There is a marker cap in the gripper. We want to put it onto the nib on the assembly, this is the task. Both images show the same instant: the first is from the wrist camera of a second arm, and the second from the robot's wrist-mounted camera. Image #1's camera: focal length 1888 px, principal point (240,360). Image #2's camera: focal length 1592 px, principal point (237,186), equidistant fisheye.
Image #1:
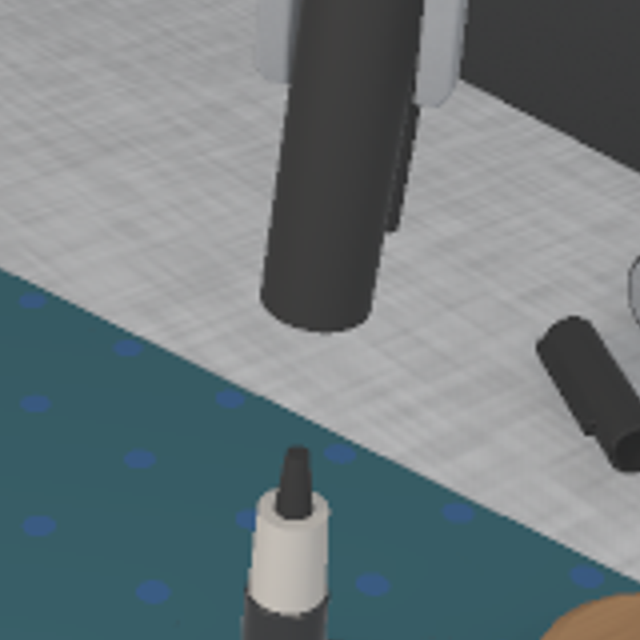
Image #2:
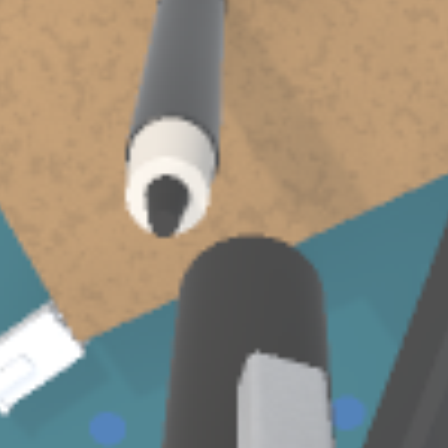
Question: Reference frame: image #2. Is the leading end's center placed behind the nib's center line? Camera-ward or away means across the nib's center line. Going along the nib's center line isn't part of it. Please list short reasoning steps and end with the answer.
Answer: Image #2: leading end at (251,300), nib at (163,224)
Image #1: leading end at (315,303), nib at (297,452)
Let g be the gap along the axis, d the offset away from image #2's camera, and s the offset to the right in image #2
s ≈ 9.9 mm
In image #2 it looks 6.7 mm out along the axis: 0.35 g + 0.93 d - 0.07 s = 6.7
In image #1 it looks 20.2 mm out along the axis: 0.81 g + 0.03 d + 0.59 s = 20.2
Solving: g = 17.7 mm, d = 1.3 mm
So: yes
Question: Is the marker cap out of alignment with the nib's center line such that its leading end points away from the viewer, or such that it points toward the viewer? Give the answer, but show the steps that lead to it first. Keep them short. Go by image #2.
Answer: If it were straight, the marker cap would be seen about 23° from end-on
It's seen about 27° from end-on
Its tail end leans 27 - 23 = 4° away from the viewer, so its leading end points toward the viewer
So: toward
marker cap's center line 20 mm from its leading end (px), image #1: (336,172)
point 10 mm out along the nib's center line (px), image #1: (302,391)
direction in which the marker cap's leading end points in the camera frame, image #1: [-0.11, 0.82, 0.56]
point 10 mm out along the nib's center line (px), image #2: (159,256)
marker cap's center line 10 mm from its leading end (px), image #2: (250,346)
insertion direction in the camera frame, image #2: [0.00, -0.32, 0.95]
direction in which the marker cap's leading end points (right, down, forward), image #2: [0.02, -0.39, 0.92]
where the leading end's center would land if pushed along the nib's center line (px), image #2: (250,239)
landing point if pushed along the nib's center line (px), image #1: (306,411)
